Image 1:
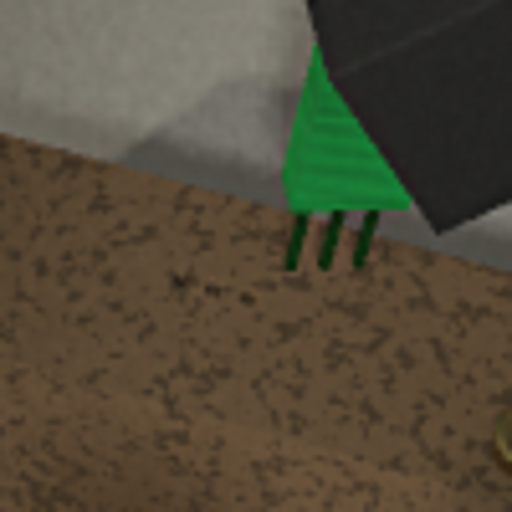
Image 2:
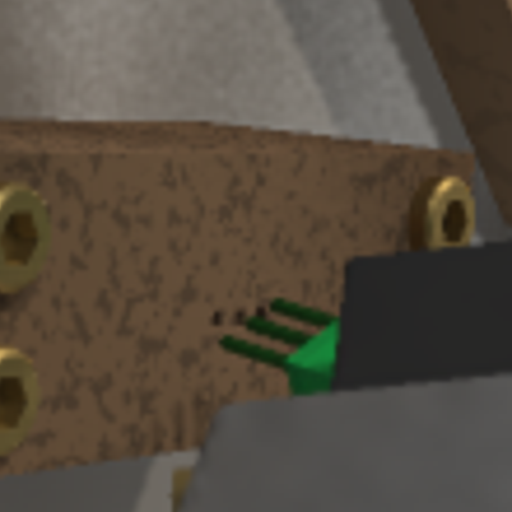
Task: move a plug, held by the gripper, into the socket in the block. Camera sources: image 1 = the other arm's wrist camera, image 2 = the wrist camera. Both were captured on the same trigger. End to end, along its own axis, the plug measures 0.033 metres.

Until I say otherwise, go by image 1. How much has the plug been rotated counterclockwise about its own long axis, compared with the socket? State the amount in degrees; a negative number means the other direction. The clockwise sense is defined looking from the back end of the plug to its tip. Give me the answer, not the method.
28.2
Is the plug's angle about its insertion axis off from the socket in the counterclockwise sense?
Yes.
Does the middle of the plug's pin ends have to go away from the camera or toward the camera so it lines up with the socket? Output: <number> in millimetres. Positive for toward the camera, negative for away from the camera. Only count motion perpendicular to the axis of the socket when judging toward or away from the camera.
-2.5
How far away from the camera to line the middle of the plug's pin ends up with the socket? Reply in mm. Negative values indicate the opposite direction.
2.5
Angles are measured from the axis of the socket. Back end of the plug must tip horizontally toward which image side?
Left
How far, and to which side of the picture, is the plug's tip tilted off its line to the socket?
5.8° to the left
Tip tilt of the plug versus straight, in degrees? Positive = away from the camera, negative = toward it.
-5.7°
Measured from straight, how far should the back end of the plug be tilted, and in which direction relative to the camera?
5.7°, toward the camera
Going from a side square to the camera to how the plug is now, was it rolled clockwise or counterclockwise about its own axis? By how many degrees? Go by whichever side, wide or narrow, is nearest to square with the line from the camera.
23.5° counterclockwise
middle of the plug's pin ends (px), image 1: [323, 266]
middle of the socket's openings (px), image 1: [215, 287]
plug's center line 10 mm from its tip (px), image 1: [352, 163]
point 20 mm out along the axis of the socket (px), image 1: [235, 97]
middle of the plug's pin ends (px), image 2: [249, 322]
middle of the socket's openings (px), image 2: [240, 318]
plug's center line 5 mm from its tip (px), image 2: [305, 341]
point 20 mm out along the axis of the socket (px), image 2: [483, 356]
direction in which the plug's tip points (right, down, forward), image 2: [-0.79, -0.23, 0.57]
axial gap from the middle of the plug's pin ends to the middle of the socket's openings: 6.5 mm
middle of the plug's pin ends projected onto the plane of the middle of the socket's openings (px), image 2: [170, 310]
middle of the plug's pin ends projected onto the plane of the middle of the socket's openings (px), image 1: [315, 325]
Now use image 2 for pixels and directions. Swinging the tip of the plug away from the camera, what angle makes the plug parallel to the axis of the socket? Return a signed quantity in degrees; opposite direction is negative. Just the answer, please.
-3.6
